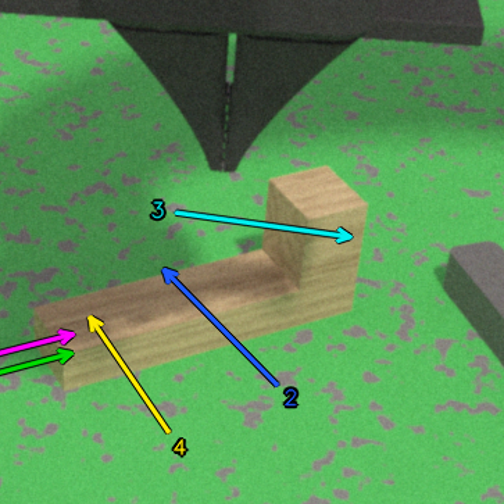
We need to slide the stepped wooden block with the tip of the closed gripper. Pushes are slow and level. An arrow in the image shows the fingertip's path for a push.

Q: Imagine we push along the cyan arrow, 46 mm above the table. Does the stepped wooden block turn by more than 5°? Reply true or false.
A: false
